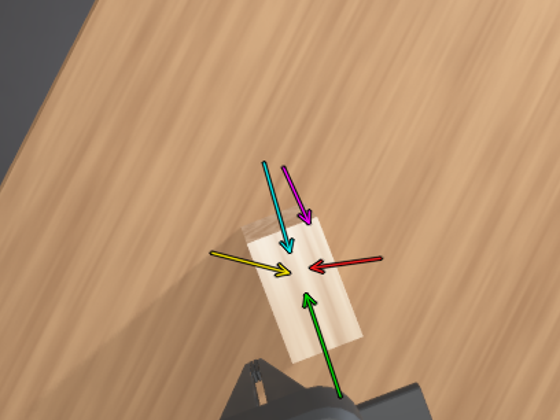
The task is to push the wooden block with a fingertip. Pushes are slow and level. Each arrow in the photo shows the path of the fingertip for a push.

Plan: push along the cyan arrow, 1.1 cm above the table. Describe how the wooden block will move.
It slides along with almost no turn.
